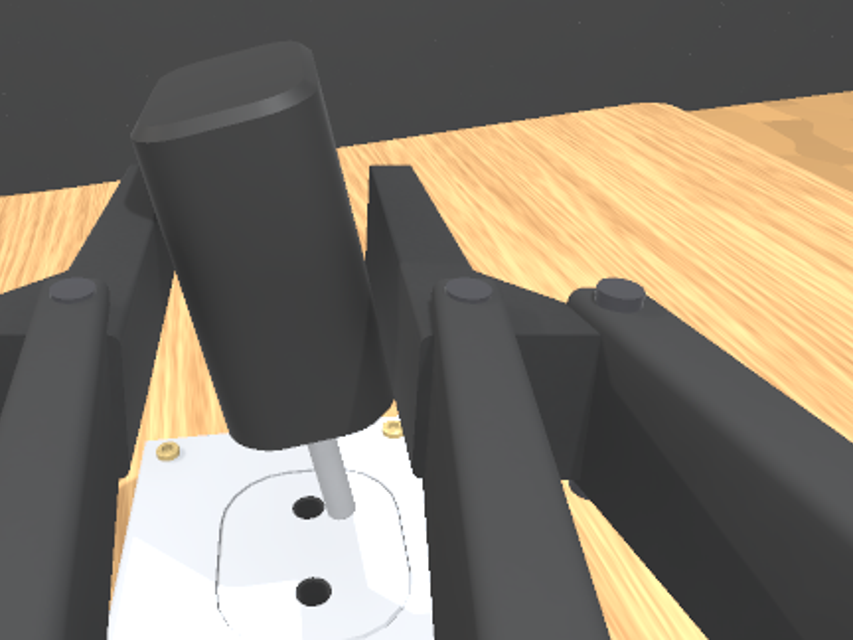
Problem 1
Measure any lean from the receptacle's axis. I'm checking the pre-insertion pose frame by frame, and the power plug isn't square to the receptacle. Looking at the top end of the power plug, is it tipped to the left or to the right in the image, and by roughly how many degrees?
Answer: To the left, about 8°
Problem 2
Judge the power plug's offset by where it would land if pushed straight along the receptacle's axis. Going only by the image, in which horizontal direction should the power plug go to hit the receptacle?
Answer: Leftward
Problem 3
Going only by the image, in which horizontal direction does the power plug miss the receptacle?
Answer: Rightward
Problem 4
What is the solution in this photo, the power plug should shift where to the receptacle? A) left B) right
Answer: A
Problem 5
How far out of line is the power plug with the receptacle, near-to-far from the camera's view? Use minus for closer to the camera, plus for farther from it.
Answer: -2 mm
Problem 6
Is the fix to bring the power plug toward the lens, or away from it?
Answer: Away from the lens, 2 mm.
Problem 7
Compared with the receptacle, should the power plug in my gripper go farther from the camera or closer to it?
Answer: It should go farther from the camera.
